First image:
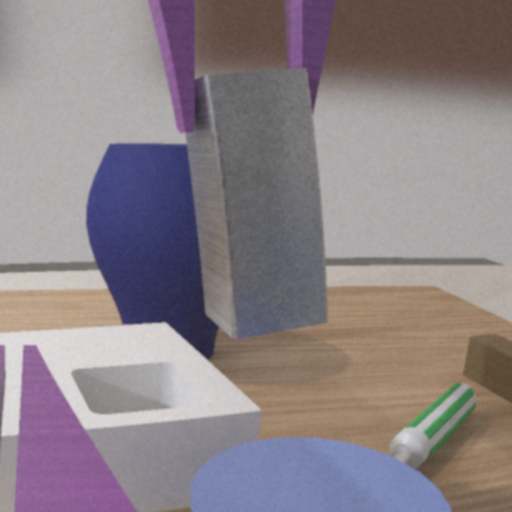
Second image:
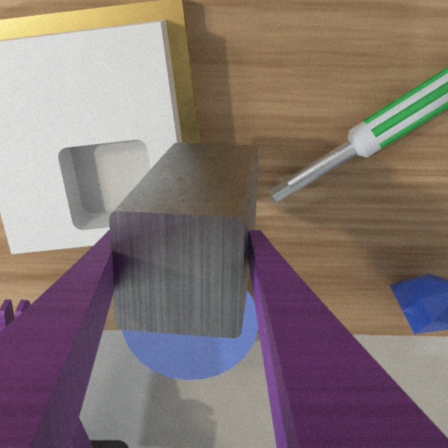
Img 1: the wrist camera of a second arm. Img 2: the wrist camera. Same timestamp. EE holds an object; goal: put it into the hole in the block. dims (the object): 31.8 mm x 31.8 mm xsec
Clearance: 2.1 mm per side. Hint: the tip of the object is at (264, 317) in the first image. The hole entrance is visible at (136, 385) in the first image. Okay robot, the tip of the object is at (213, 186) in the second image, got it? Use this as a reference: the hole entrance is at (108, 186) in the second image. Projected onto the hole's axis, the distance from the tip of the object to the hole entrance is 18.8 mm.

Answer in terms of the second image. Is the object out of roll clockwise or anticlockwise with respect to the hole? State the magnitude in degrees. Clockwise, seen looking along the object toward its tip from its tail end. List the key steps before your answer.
Across its tip, its midline runs from (171, 184) to (257, 187)
Matched to the hole, that would run from (171, 188) to (256, 183)
So it's rolled about 7° clockwise
So: Clockwise, 7 deg
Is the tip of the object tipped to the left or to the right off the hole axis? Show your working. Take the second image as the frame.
Tip at (213, 186)
50 mm back along its center line: (192, 236)
If it were straight, that would be at (217, 243)
The difference has a component of 24.8 px to the left
At about 3.52 px/mm, that's 24.8 / 3.52 = 7.0 mm
Its tail end leans asin(7.0 / 50) = 8° that way, so its tip points to the right
So: Right
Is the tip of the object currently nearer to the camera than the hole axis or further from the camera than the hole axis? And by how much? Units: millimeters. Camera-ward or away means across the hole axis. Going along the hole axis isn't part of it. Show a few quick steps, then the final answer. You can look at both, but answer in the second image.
The second image: tip at (213, 186), hole at (108, 186)
The first image: tip at (264, 317), hole at (136, 385)
Let g be the gap along the axis, d the offset away from the second image's camera, and s the offset to the right in the second image
s ≈ 39.4 mm
In the second image it looks -17.4 mm out along the axis: 0.36 g + 0.9 d - 0.23 s = -17.4
In the first image it looks 22.8 mm out along the axis: 0.92 g - 0.39 d - 0.03 s = 22.8
Solving: g = 18.9 mm, d = -16.8 mm
So: Nearer, 16.8 mm
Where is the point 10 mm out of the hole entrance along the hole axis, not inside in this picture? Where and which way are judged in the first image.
(138, 355)
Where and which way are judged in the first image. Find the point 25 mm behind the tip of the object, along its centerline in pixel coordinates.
(258, 239)
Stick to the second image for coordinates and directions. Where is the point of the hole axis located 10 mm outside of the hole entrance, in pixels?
(104, 194)
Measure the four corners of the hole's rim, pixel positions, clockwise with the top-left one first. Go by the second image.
(55, 148), (145, 138), (159, 222), (74, 231)
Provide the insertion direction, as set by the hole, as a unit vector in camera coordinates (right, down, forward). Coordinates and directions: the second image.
[0.00, -0.36, 0.93]
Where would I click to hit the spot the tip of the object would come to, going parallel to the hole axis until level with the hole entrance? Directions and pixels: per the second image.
(213, 171)
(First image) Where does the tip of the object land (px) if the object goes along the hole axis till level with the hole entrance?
(259, 372)
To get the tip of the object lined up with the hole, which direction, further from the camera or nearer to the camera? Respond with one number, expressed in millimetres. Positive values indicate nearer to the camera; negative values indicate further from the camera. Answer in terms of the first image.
18.5
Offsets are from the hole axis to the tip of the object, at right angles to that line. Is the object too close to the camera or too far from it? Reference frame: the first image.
Too far
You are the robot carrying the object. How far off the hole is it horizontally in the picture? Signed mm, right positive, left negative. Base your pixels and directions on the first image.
+38.7 mm
